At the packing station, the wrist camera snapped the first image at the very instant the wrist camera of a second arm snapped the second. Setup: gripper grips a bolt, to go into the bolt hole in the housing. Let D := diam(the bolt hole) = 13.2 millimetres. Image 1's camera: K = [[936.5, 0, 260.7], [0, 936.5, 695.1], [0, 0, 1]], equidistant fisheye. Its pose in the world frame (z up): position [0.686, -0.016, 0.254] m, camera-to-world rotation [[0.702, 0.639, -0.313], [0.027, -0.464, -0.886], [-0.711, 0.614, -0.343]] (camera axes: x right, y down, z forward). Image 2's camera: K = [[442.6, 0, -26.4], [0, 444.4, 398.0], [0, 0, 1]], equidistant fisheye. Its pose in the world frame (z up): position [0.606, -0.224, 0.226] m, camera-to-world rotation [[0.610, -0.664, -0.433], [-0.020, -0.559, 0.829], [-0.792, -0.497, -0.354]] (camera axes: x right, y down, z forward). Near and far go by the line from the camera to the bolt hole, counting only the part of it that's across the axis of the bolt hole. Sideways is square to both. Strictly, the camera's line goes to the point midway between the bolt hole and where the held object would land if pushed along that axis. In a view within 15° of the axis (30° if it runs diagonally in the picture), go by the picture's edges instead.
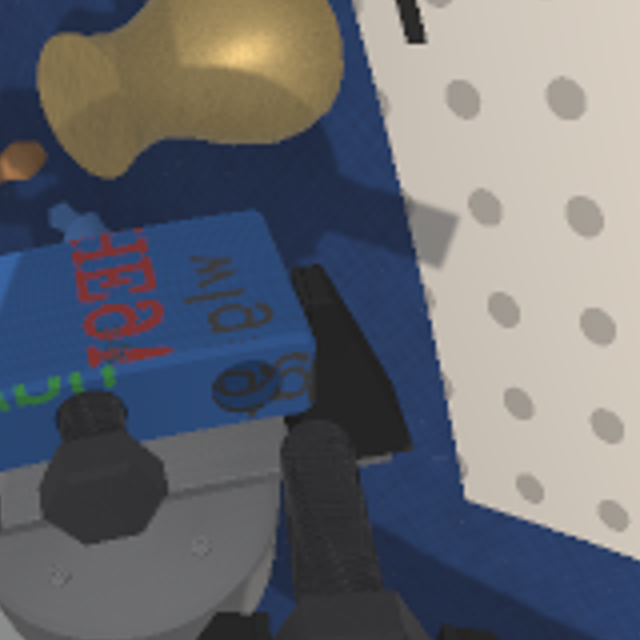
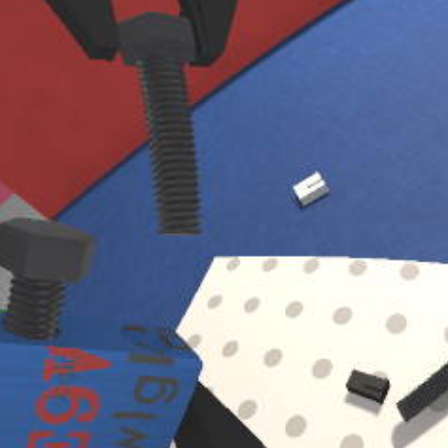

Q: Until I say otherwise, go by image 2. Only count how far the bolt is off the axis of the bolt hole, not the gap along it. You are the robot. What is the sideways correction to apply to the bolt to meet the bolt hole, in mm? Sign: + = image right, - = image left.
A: -1 mm
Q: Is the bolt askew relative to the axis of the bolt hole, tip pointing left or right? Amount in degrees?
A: 16.7 degrees right
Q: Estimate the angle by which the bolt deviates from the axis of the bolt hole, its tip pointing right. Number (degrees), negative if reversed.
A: 16.7
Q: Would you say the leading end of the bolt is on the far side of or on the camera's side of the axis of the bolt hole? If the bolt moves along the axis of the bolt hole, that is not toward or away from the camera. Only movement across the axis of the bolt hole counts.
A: far side
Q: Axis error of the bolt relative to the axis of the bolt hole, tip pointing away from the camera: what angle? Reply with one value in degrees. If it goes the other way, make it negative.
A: -9.4
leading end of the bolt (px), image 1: [316, 450]
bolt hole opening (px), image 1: [247, 387]
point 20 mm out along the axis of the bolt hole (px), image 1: [272, 467]
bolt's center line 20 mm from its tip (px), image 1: [328, 523]
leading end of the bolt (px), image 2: [179, 234]
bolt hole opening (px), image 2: [146, 337]
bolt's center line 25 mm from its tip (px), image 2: [170, 133]
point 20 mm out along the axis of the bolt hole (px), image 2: [168, 257]
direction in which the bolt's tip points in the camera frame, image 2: [0.09, 0.95, 0.31]
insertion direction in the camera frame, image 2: [-0.10, 0.83, 0.56]
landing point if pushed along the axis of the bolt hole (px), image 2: [154, 325]
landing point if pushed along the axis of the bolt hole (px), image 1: [280, 350]
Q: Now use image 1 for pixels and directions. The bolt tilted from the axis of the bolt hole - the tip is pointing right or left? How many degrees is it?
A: 5.9 degrees right
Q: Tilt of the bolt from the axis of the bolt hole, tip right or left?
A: right
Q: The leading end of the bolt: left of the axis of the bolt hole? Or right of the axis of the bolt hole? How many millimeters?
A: 8 mm right
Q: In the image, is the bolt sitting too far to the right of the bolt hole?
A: Yes
